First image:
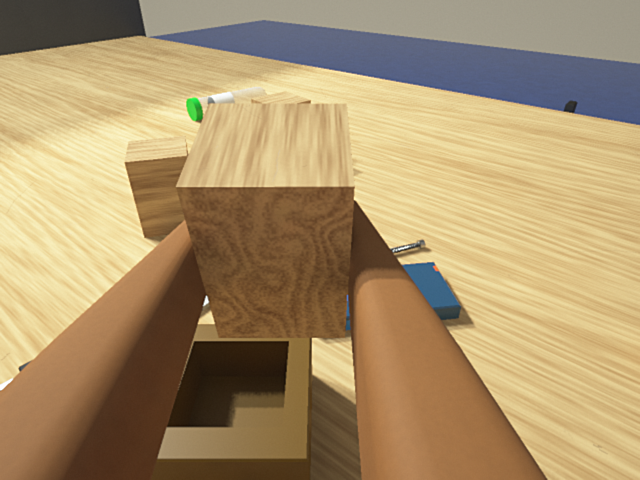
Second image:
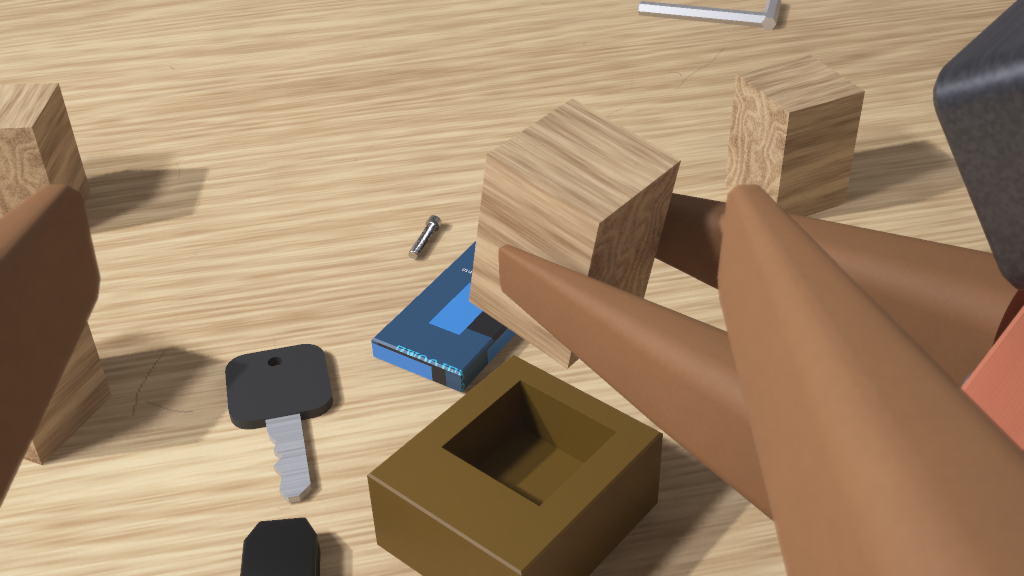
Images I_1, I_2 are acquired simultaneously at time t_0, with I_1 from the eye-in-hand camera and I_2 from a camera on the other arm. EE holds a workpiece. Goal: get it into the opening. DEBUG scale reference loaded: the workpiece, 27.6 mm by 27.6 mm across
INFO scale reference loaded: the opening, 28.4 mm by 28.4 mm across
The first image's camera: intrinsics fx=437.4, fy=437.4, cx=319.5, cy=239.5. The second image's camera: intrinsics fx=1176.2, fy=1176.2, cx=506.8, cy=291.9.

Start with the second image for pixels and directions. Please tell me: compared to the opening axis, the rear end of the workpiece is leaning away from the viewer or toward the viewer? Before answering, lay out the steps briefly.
If it were straight, the workpiece would be seen about 51° from end-on
It's seen about 45° from end-on
Its rear end leans 51 - 45 = 6° toward the viewer, so its bottom points away from the viewer
So: Toward

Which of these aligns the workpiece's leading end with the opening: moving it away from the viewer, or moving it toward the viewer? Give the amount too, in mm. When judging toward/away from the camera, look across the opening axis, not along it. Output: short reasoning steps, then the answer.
The second image: bottom at (556, 302), opening at (529, 439)
The first image: bottom at (285, 289), opening at (233, 379)
Let g be the gap along the axis, d the offset away from the second image's camera, and s the offset to the right in the second image
s ≈ 6.4 mm
In the second image it looks 30.0 mm out along the axis: 0.7 g + 0.71 d - 0.01 s = 30.0
In the first image it looks 15.4 mm across the axis (right is positive): 0.93 d + 0.38 s = 15.4
Solving: g = 28.8 mm, d = 13.9 mm
So: Toward, 13.9 mm

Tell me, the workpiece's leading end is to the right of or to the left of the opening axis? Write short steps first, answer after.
Bottom at (556, 302), opening at (529, 439)
Gap along the axis ≈ 28.6 mm
Pushed straight in, it lands at (556, 396)
Its miss has a component of 27.8 px to the right
Scale that way ≈ 4.32 px/mm
Offset = 27.8 / 4.32 = 6.4 mm
So: Right

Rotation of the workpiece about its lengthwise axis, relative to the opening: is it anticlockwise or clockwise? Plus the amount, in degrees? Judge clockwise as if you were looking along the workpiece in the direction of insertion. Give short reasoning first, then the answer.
Across its bottom, its midline runs from (508, 270) to (606, 335)
Matched to the opening, that would run from (508, 270) to (606, 335)
So it's rolled about 0°
So: 0°
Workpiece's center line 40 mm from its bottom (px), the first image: (272, 144)
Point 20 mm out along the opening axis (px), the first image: (224, 326)
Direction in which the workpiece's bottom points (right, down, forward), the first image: [0.00, 0.72, 0.69]
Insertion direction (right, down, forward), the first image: [0.00, 0.83, 0.55]
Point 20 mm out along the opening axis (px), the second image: (527, 374)
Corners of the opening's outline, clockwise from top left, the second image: (441, 447), (520, 380), (616, 432), (539, 506)
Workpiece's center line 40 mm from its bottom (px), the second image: (584, 160)
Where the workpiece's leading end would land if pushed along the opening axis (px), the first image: (289, 368)

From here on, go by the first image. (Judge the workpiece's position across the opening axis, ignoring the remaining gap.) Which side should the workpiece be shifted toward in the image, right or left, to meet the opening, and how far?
Left, 15.4 mm

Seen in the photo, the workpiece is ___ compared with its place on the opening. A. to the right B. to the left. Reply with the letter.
A
